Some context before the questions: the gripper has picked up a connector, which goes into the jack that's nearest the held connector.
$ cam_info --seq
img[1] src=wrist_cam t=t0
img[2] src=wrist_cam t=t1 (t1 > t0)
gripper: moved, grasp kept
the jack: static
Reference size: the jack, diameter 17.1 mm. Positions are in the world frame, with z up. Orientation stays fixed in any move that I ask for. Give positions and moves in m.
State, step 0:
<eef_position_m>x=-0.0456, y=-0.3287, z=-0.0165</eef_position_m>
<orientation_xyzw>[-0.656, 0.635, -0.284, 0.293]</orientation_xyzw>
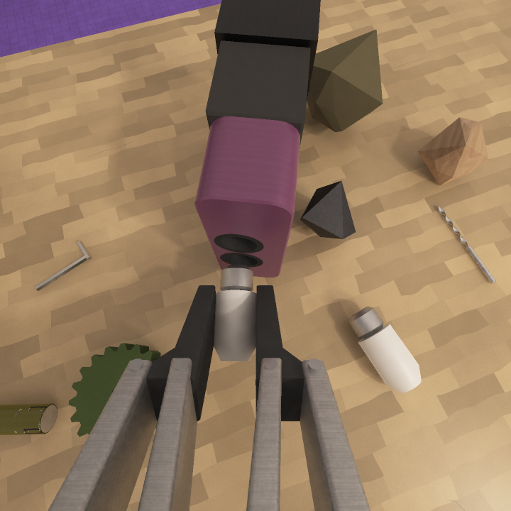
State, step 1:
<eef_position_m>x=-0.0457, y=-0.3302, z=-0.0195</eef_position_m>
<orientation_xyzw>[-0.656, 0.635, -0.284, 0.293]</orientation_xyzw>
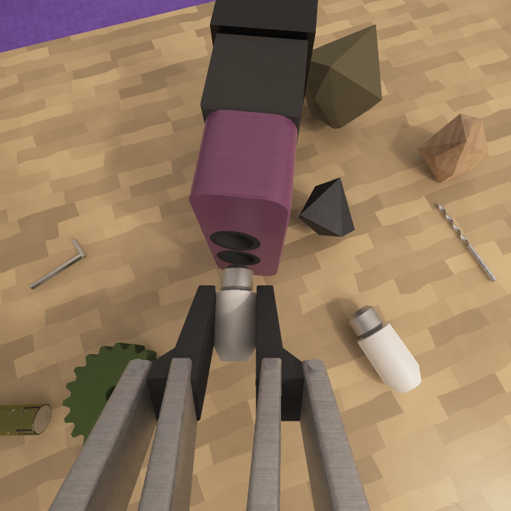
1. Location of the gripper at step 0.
x=-0.0456, y=-0.3287, z=-0.0165
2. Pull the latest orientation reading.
[-0.656, 0.635, -0.284, 0.293]
